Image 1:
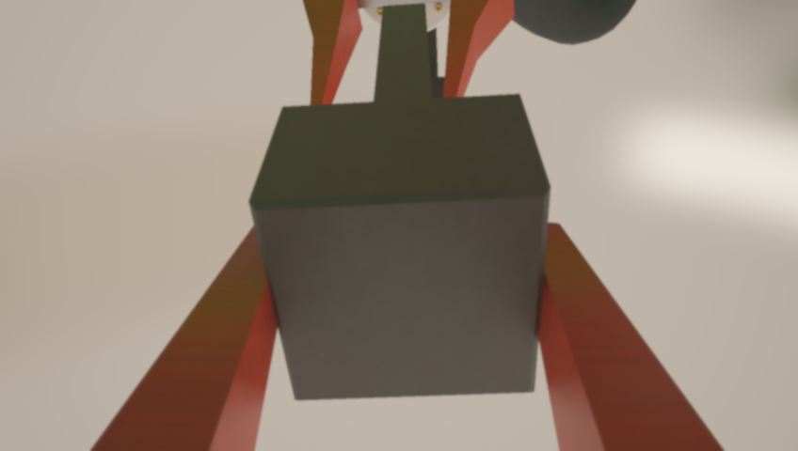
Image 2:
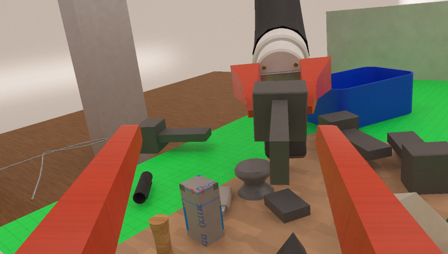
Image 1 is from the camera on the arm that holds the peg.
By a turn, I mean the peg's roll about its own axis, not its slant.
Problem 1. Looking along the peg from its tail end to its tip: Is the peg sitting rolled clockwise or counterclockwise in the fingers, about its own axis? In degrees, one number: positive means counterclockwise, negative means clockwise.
3
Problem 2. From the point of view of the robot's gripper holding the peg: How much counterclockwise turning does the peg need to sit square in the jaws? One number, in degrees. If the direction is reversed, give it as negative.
-3
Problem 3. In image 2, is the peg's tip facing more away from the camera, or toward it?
Toward
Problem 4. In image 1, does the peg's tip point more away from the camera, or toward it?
Away
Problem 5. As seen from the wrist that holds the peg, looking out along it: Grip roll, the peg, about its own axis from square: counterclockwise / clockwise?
Counterclockwise
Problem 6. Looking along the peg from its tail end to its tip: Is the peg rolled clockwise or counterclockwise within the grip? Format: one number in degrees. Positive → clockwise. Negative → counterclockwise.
-3
